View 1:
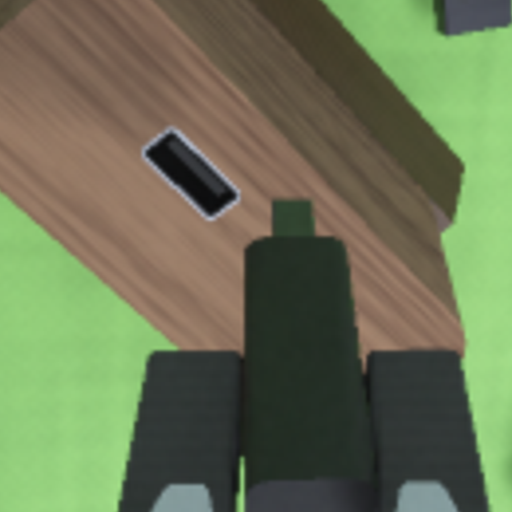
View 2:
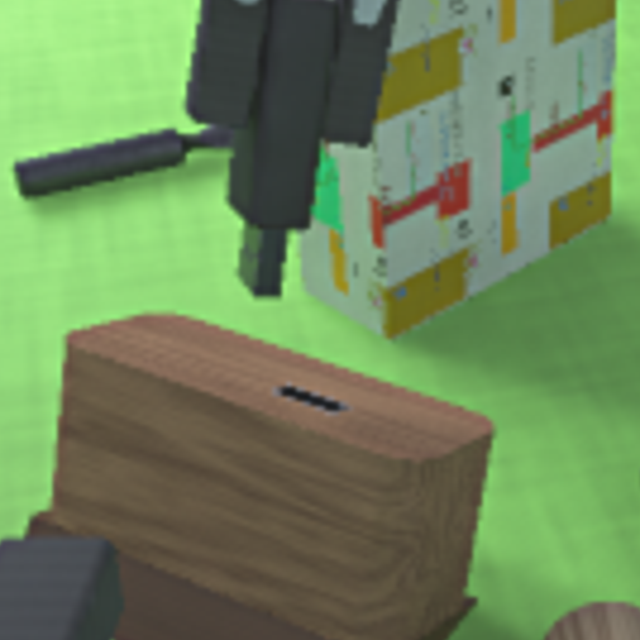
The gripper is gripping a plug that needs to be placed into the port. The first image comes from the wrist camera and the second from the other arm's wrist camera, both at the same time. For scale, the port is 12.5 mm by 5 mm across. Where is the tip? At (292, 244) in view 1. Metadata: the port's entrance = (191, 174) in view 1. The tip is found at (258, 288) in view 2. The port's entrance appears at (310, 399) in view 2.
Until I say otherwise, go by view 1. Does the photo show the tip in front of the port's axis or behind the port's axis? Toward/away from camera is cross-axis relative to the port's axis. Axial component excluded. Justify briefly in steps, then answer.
View 1: tip at (292, 244), port at (191, 174)
View 2: tip at (258, 288), port at (310, 399)
Let g be the gap along the axis, d the offset away from view 1's camera, and s the offset to the right in view 1
s ≈ 11.9 mm
In view 1 it looks 6.8 mm out along the axis: 0.48 g + 0.87 d - 0.07 s = 6.8
In view 2 it looks 16.7 mm out along the axis: 0.94 g + 0.32 d - 0.09 s = 16.7
Solving: g = 19.6 mm, d = -2.0 mm
=> In front
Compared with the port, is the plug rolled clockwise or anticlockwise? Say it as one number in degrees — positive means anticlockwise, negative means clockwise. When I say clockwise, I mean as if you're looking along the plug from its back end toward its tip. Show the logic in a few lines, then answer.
Across its tip, its midline runs from (271, 244) to (312, 243)
Matched to the port, that would run from (276, 255) to (307, 232)
So it's rolled about 40° clockwise
=> -40
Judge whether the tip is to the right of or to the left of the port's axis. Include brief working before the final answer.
Tip at (292, 244), port at (191, 174)
Gap along the axis ≈ 19.5 mm
Pushed straight in, it lands at (287, 161)
Its miss has a component of 95.4 px to the right
Scale that way ≈ 8.05 px/mm
Offset = 95.4 / 8.05 = 11.9 mm
=> Right
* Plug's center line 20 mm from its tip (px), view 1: (298, 351)
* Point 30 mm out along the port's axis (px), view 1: (180, 313)
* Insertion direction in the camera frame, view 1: [-0.08, -0.51, 0.86]
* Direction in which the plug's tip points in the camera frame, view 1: [-0.08, -0.51, 0.86]
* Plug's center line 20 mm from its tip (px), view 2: (273, 167)
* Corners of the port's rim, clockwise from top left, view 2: (272, 391), (289, 385), (349, 406), (333, 413)
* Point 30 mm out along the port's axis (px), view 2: (334, 228)
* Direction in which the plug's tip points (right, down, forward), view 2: [-0.18, 0.94, 0.29]
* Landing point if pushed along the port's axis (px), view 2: (244, 401)
